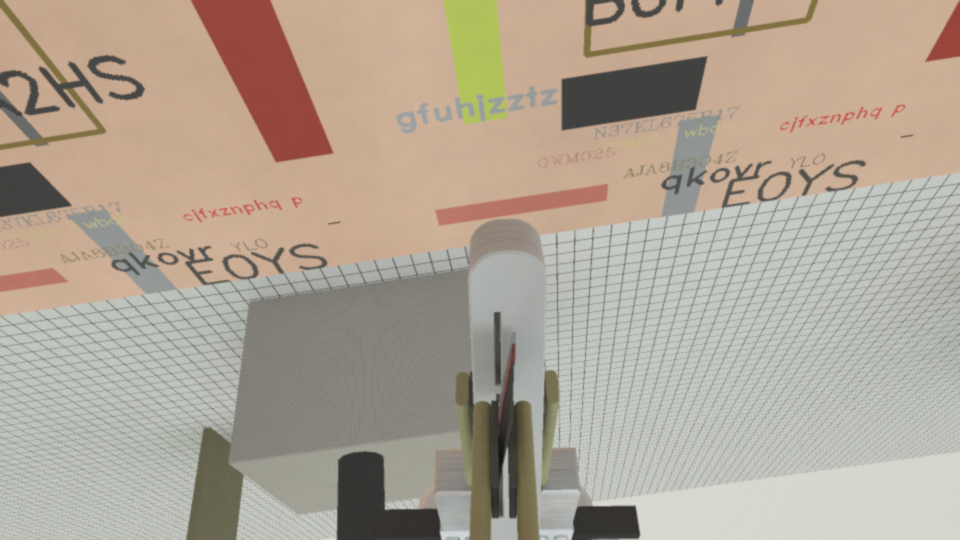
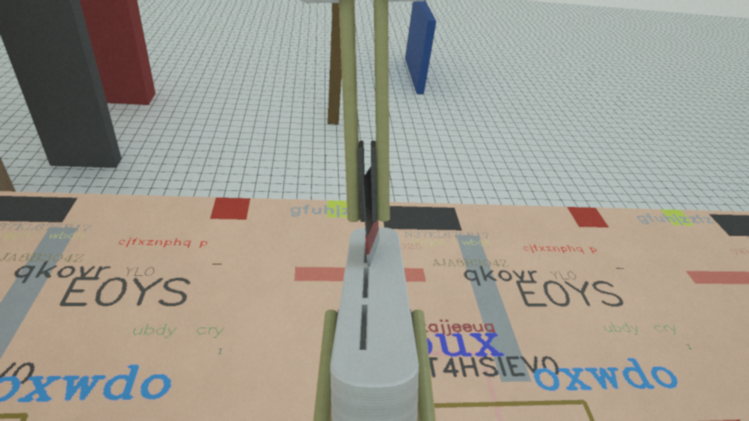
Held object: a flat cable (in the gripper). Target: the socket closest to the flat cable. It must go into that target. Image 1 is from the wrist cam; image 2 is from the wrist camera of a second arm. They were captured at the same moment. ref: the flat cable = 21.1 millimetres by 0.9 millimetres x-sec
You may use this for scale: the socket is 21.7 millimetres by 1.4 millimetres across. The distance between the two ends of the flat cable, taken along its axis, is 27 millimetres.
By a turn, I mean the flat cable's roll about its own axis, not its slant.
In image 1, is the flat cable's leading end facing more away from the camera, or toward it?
Away
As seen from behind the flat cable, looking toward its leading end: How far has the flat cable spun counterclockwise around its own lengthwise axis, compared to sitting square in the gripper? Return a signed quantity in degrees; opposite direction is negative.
-8
